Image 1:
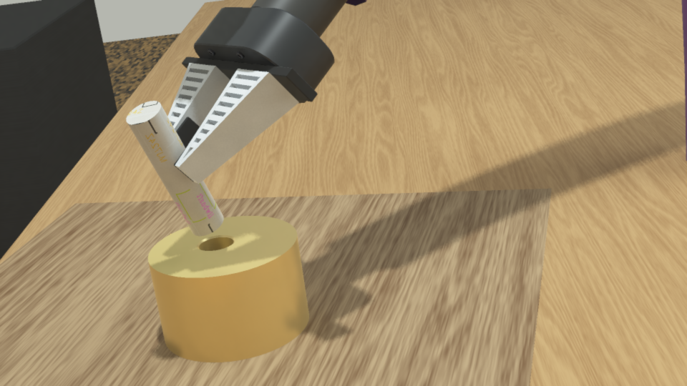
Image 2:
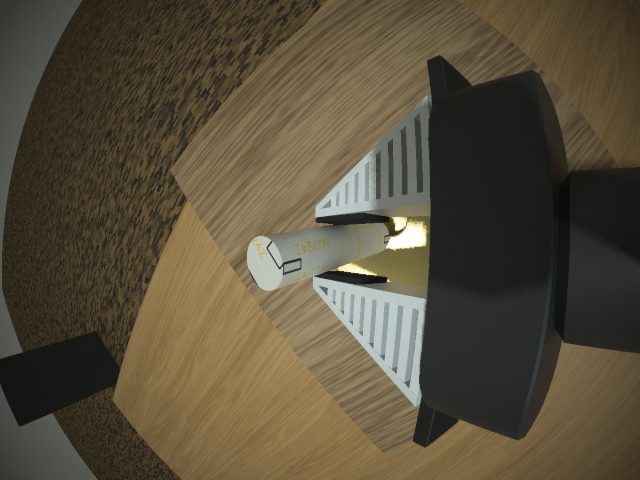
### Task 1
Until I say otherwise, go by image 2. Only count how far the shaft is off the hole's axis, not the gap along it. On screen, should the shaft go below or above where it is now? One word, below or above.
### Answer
above

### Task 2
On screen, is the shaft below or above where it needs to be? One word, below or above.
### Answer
below

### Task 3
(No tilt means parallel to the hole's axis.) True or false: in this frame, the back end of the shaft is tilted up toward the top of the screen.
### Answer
False

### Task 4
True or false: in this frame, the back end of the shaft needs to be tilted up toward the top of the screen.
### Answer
True

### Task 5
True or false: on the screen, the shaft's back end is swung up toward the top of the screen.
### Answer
False

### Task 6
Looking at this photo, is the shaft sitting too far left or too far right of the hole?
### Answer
It's sitting too far left.

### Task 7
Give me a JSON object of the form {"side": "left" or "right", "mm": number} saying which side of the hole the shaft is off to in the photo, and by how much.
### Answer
{"side": "left", "mm": 8}

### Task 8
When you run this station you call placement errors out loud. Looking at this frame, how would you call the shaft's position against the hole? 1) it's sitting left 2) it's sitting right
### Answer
1

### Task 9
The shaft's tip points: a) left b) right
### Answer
b
